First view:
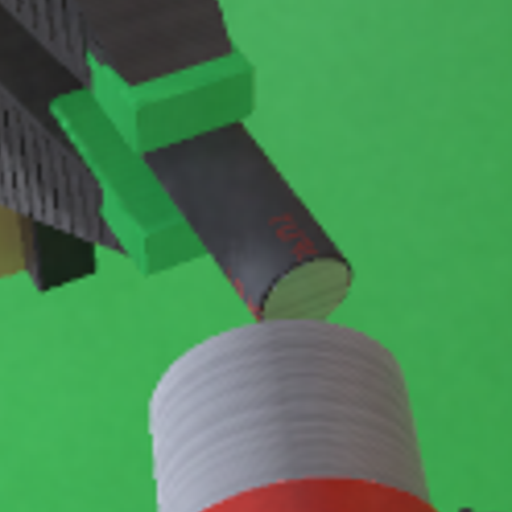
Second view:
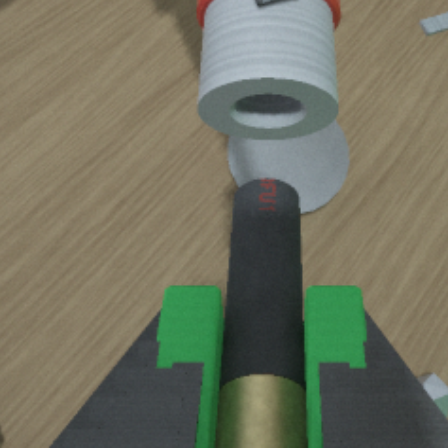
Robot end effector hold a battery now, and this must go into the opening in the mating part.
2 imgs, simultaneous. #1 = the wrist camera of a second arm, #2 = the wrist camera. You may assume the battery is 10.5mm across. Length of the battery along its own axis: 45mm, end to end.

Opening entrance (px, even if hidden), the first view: [279, 405]
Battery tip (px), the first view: [306, 297]
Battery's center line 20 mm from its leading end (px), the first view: [213, 169]
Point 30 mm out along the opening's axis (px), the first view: [245, 181]
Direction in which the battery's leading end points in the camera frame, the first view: [0.47, 0.67, -0.58]
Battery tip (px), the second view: [266, 198]
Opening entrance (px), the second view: [268, 111]
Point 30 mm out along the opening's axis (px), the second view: [266, 312]
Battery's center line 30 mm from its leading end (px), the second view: [262, 406]
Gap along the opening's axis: 13.1 mm
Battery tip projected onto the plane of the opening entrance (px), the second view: [267, 122]
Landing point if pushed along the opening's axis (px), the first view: [324, 400]

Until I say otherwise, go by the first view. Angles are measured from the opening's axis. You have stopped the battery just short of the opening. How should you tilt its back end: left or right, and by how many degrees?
Right, 21°

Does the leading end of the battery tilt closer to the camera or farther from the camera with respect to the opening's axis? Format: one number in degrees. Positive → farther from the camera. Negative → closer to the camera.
3

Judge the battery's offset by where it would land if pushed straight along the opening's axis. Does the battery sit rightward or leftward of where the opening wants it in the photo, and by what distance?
Rightward, 4.1 mm
